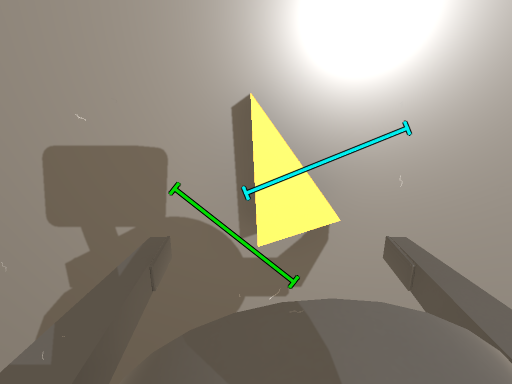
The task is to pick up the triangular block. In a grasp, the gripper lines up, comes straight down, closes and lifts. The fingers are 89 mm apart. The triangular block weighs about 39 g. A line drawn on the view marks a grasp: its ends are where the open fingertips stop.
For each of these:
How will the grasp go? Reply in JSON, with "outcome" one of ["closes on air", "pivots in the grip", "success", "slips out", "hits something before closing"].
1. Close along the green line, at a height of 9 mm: {"outcome": "closes on air"}
